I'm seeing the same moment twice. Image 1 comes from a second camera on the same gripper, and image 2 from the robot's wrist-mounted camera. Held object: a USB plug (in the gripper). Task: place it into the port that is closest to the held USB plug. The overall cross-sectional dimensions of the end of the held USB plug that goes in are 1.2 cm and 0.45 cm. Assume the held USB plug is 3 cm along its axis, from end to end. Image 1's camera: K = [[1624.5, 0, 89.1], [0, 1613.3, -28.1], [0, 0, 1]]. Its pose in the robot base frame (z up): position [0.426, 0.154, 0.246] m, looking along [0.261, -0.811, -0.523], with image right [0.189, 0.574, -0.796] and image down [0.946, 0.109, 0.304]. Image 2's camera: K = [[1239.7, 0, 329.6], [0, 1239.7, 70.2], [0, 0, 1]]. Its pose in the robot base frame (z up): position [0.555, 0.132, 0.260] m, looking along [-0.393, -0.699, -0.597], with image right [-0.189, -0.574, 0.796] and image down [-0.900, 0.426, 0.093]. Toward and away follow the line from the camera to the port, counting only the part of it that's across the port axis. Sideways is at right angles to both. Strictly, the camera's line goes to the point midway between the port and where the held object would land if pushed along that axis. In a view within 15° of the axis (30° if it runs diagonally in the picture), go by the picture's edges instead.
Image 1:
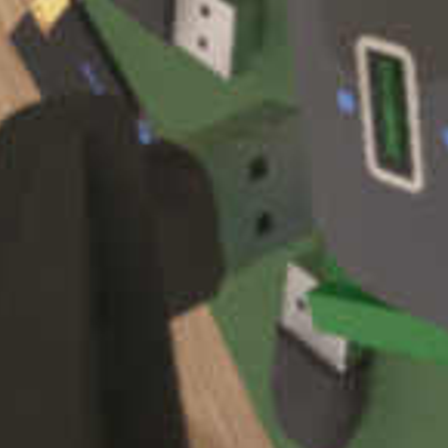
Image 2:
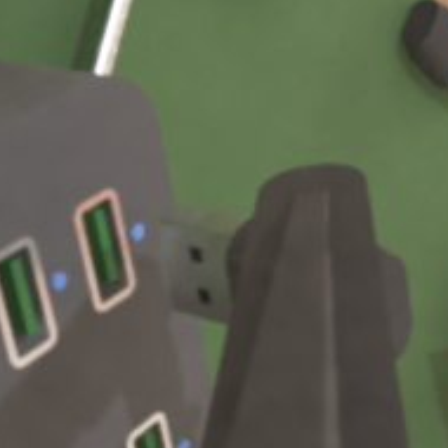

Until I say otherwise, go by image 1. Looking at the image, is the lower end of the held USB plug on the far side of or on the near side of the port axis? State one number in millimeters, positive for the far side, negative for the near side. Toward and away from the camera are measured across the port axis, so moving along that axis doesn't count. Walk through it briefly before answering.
Image 1: tip at (292, 164), port at (390, 114)
Image 2: tip at (177, 256), port at (105, 250)
Let g be the gap along the axis, d the offset away from image 1's camera, and s the offset downward in image 1
s ≈ 0.1 mm
In image 1 it looks 9.5 mm out along the axis: 0.78 g + 0.63 d = 9.5
In image 2 it looks -1.4 mm across the axis (down is positive): -0.95 d - 0.32 s = -1.4
Solving: g = 11.0 mm, d = 1.4 mm
Answer: 1.4

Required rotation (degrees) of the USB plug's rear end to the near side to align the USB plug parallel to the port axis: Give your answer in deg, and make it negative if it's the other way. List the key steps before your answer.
Tip at (292, 164)
10 mm back along its center line: (205, 207)
If it were straight, that would be at (205, 207)
The difference has a component of 0.0 px to the near side
At about 6.27 px/mm, that's 0.0 / 6.27 = 0.0 mm
Its rear end leans asin(0.0 / 10) = 0° that way
Answer: 0
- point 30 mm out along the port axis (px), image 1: (129, 243)
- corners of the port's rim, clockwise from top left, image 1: (364, 45), (405, 58), (415, 183), (375, 167)
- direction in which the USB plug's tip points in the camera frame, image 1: [0.80, -0.30, 0.52]
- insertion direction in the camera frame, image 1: [0.80, -0.30, 0.52]
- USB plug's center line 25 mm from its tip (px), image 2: (351, 301)
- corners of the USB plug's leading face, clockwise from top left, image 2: (154, 219), (180, 202), (198, 292), (173, 311)
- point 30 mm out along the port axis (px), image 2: (299, 301)
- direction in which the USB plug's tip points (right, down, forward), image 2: [-0.80, -0.09, 0.60]
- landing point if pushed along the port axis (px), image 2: (110, 240)
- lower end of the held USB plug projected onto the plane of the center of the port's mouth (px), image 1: (382, 119)
